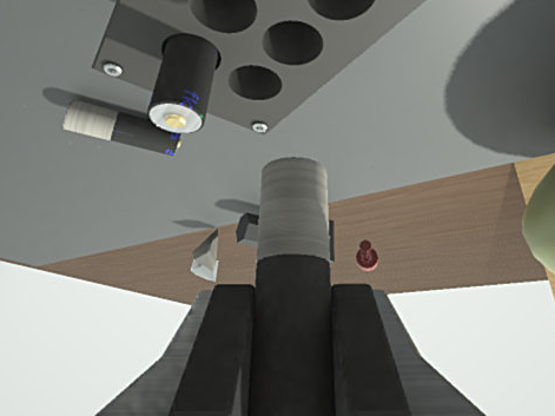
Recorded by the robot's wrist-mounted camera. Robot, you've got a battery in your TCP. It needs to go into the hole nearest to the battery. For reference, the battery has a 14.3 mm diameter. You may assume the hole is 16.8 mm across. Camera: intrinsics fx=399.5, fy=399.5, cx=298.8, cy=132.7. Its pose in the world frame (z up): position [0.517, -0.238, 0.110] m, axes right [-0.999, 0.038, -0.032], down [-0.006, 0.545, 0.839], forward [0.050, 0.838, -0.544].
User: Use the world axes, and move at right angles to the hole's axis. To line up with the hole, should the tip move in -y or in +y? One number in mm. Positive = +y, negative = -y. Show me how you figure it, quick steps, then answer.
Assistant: Move right ≈ -1.9 mm, along [-1.00, 0.08, 0.00]
Move away from the camera ≈ -0.3 mm, along [0.08, 1.00, 0.00]
y: -1.9 × 0.08 + -0.3 × 1.0 = -0.5 mm
Final answer: -0.5
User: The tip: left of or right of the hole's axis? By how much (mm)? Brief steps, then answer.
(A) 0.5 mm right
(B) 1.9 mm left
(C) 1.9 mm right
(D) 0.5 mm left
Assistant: Tip at [294, 171], hole at [292, 44]
Gap along the axis ≈ 38.6 mm
Pushed straight in, it lands at [299, 45]
Its miss has a component of 7.1 px right
Scale that way ≈ 3.66 px/mm
Offset = 7.1 / 3.66 = 1.9 mm
Final answer: C
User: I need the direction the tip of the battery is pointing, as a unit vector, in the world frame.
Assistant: [0.03, -0.01, -1.00]
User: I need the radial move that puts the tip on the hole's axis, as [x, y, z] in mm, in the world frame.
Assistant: [1.9, -0.5, 0.0]
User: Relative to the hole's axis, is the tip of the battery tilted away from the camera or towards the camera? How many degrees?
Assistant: Towards, 1 degree
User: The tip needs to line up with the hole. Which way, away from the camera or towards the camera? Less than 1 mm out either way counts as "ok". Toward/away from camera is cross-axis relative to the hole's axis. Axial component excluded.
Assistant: ok
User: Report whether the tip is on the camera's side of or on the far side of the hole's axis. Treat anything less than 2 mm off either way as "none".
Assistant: none
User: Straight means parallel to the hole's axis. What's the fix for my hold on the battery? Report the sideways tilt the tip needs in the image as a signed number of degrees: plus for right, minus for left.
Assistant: 2°
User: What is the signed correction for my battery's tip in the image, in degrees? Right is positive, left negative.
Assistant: 2°
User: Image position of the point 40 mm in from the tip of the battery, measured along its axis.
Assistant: [291, 385]
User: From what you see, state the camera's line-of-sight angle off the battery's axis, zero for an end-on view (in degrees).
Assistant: 63 degrees
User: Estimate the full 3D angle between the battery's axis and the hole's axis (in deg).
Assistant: 2 degrees
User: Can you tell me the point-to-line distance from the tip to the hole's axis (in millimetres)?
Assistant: 2.0 mm
